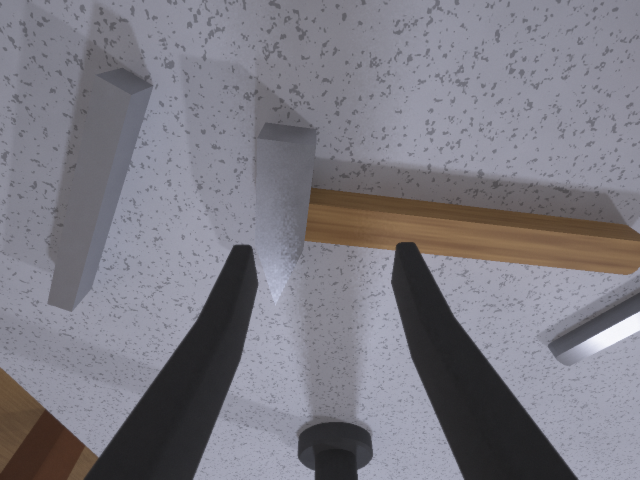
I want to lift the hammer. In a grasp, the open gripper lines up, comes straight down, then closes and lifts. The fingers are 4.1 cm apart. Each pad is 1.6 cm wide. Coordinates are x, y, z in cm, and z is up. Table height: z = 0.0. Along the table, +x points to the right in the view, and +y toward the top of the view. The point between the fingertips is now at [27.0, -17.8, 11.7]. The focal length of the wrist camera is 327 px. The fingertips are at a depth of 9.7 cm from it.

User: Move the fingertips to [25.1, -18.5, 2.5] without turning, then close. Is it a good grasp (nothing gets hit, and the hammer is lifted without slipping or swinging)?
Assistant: No

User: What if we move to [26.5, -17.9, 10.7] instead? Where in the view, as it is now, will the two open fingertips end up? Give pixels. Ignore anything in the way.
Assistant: [244, 250] and [370, 248]

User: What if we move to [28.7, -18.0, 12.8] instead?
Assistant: [310, 298] and [460, 296]
